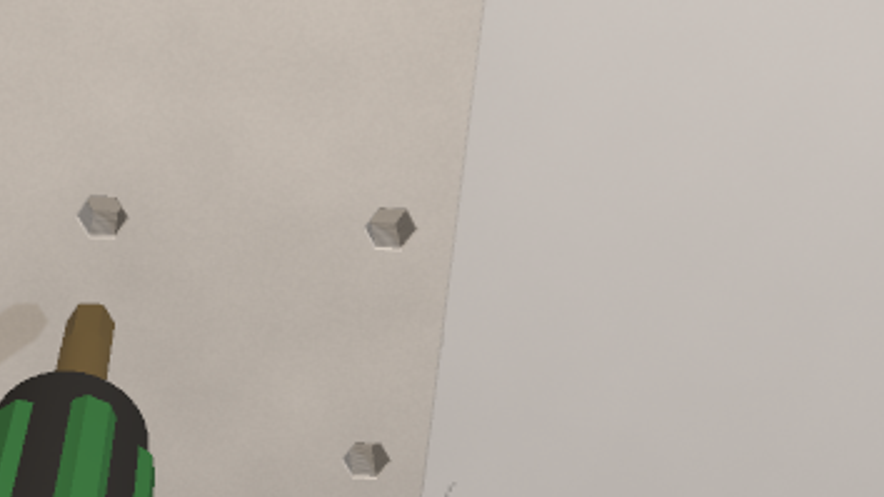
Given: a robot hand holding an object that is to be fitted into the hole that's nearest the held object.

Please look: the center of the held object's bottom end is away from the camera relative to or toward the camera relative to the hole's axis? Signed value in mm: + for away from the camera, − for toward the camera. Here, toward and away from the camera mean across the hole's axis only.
+8.8
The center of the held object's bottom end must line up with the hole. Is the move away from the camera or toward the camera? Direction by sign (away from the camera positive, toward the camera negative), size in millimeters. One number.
-8.8
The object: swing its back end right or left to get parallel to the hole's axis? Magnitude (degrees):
1° right
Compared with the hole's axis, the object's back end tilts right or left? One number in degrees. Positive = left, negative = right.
+1
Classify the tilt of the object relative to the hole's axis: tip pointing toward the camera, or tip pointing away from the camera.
away
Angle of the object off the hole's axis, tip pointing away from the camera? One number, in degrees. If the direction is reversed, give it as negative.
+3
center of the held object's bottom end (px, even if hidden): x=91, y=321
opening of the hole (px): x=102, y=217
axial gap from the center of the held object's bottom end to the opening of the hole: 17.5 mm
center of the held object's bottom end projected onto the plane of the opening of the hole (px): x=99, y=265
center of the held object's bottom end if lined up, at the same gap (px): x=93, y=271
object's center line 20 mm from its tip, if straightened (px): x=79, y=395
